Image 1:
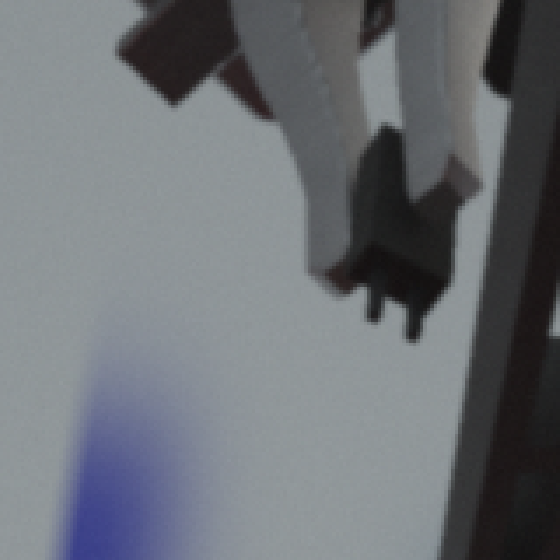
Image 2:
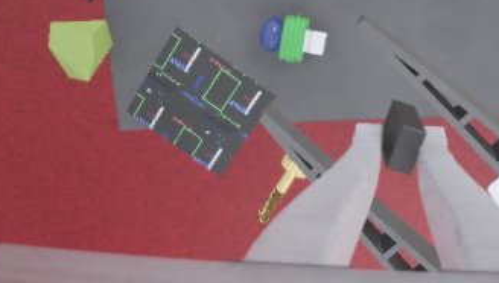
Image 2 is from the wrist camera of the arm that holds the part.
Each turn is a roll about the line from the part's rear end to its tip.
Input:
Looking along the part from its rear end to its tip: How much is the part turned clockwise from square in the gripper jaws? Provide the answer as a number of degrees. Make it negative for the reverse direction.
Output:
18
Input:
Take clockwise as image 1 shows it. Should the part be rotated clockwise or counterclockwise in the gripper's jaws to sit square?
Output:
Clockwise
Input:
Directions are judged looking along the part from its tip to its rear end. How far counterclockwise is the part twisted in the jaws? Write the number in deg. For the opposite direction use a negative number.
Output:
18
